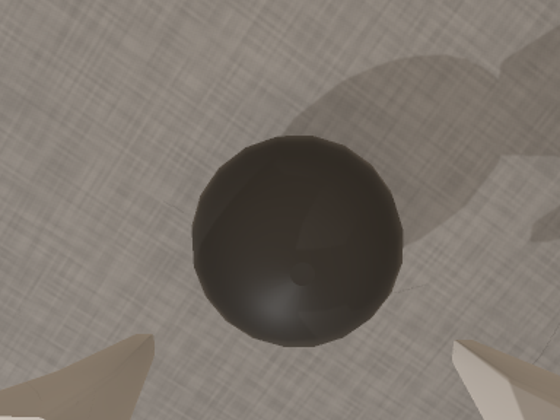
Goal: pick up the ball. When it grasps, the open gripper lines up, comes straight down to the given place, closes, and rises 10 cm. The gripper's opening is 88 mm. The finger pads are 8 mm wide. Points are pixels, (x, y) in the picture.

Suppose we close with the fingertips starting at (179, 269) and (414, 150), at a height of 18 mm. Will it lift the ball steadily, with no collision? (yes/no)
yes
